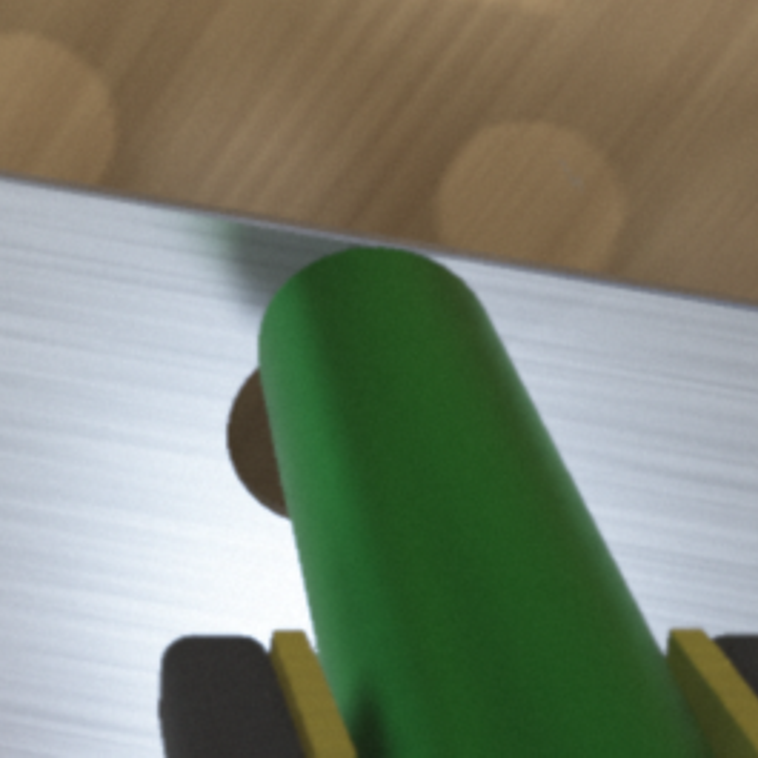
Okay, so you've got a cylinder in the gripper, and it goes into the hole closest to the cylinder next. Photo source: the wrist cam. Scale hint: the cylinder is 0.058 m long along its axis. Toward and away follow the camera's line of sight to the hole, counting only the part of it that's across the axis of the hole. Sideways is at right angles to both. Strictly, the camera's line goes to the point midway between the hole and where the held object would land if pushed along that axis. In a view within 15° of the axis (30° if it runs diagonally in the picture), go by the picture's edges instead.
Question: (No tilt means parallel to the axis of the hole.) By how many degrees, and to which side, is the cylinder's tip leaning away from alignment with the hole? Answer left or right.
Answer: 4 degrees, right

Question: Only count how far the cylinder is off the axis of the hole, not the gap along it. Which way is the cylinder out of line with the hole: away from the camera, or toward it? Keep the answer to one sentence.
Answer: It is out of line toward the camera.

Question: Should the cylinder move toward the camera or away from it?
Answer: away

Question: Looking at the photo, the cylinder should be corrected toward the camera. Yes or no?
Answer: No

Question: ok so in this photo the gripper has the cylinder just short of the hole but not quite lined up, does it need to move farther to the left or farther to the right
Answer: farther to the left

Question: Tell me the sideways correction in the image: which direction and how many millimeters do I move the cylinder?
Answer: Left, 6.4 mm

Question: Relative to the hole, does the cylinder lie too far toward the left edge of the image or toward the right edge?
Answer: It lies too far toward the right edge.
